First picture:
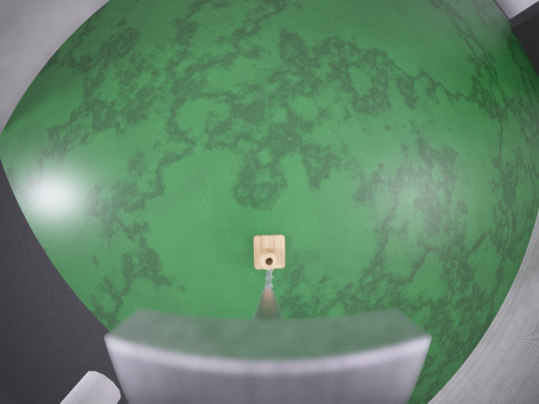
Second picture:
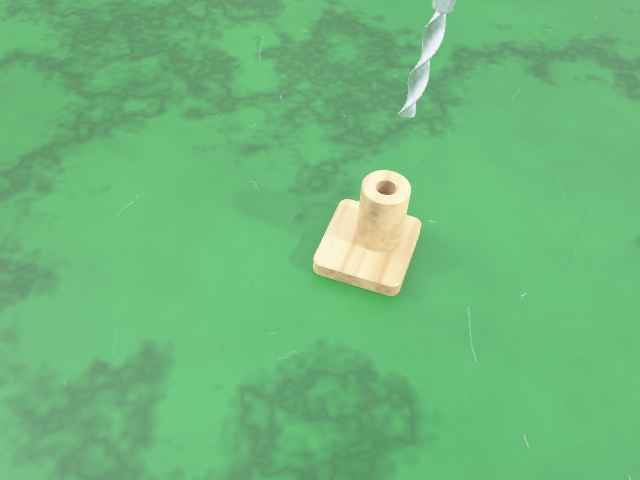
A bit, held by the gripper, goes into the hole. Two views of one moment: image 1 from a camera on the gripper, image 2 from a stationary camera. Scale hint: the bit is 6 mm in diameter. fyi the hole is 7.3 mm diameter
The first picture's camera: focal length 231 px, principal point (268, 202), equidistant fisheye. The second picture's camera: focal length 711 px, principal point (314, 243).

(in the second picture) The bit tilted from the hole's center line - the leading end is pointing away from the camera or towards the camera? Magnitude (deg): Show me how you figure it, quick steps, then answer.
Leading end at (406, 115)
30 mm back along its center line: (435, 27)
If it were straight, that would be at (420, 28)
The difference has a component of 4.7 px away from the camera
At about 1.92 px/mm, that's 4.7 / 1.92 = 2.4 mm
Its rear end leans asin(2.4 / 30) = 5° that way, so its leading end points towards the camera
Final answer: Towards, 5°

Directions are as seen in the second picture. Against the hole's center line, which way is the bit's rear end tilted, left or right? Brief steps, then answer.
Leading end at (406, 115)
30 mm back along its center line: (435, 27)
If it were straight, that would be at (420, 28)
The difference has a component of 14.4 px right
At about 3.61 px/mm, that's 14.4 / 3.61 = 4.0 mm
Its rear end leans asin(4.0 / 30) = 8° that way, so its leading end points left
Final answer: Right

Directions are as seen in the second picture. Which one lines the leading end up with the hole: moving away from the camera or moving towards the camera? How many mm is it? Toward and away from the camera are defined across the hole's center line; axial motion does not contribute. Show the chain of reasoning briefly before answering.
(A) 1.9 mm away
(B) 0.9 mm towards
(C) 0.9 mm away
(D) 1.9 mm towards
The second picture: leading end at (406, 115), hole at (386, 186)
The first picture: leading end at (269, 271), hole at (269, 261)
Let g be the gap along the axis, d the offset away from the second picture's camera, and s the offset to the right in the second picture
s ≈ 2.7 mm
In the second picture it looks 22.6 mm out along the axis: 0.73 g + 0.68 d - 0.01 s = 22.6
In the first picture it looks 7.3 mm out along the axis: 0.27 g + 0.95 d - 0.16 s = 7.3
Solving: g = 31.8 mm, d = -0.9 mm
Final answer: C

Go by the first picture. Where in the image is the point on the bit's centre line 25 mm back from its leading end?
(269, 284)

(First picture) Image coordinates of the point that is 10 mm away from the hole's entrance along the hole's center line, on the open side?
(270, 264)

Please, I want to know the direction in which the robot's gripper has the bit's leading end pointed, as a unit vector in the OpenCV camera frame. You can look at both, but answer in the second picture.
[-0.18, 0.70, 0.69]

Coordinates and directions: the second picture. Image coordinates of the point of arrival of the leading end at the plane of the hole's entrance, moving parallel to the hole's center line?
(393, 188)

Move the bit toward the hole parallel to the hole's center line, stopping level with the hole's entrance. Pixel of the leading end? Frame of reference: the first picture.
(266, 261)
